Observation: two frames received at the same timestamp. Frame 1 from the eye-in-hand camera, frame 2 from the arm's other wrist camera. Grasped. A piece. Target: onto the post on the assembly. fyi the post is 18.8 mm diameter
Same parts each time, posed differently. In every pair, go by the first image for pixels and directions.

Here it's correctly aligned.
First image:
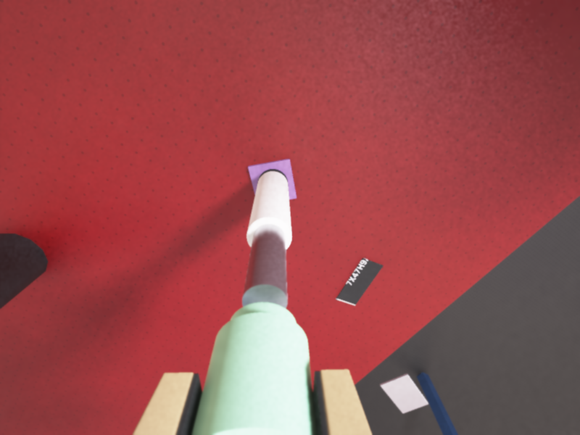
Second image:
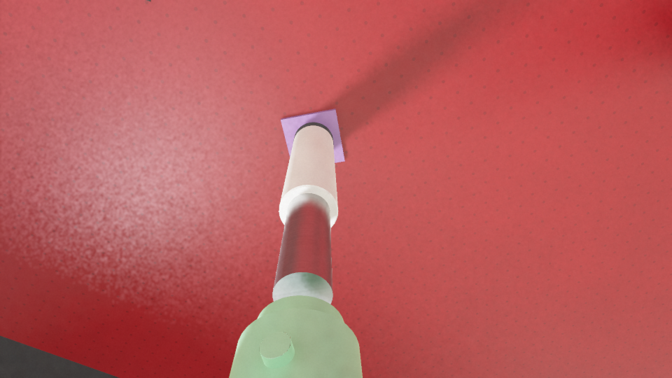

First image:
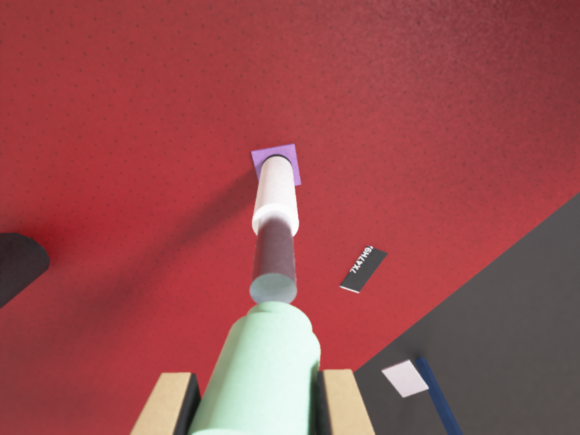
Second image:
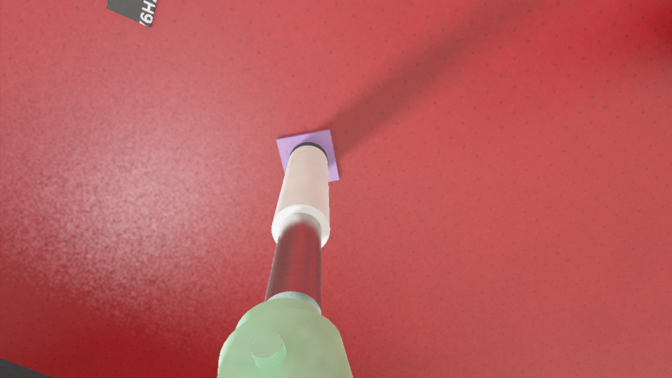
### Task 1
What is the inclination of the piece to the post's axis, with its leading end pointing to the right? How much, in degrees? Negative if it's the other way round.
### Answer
10
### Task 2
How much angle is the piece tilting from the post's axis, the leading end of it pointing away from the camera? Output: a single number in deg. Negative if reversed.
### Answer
0
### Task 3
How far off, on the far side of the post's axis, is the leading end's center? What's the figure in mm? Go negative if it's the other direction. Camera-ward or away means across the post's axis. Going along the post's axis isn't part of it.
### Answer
5.2
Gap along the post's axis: 12.4 mm
